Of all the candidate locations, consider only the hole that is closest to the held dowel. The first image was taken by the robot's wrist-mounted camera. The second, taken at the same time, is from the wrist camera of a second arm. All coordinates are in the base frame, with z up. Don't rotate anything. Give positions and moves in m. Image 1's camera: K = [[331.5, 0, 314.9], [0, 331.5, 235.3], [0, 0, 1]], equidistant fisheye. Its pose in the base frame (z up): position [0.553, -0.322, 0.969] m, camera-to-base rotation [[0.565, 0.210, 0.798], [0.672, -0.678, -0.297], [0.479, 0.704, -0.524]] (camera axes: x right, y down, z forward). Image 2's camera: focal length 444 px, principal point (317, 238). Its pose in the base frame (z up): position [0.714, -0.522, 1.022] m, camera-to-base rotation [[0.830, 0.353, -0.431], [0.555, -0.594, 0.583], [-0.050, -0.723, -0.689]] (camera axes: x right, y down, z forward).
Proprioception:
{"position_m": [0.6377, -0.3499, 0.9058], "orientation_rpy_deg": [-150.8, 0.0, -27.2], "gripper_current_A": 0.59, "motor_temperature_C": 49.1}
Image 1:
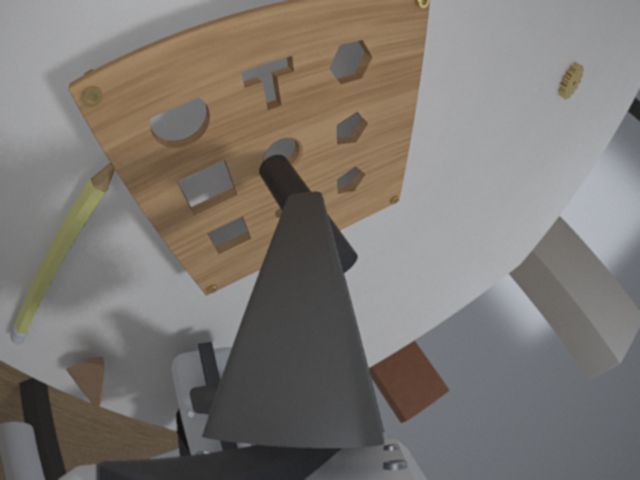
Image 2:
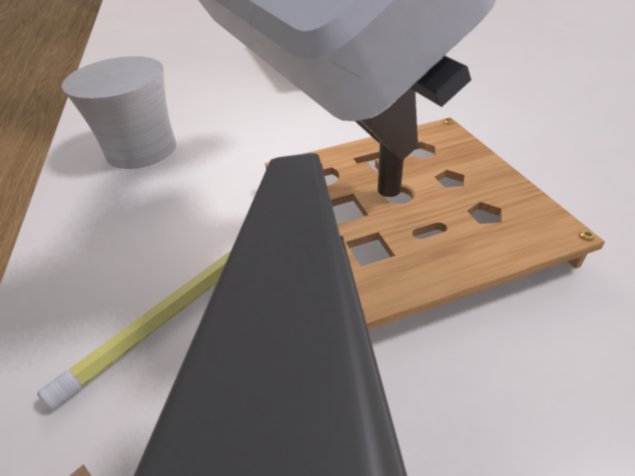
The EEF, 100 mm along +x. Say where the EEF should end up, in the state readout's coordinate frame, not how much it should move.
[0.7377, -0.3499, 0.9058]
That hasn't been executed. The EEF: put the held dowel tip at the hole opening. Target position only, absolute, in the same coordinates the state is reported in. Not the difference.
[0.6412, -0.3451, 0.9017]
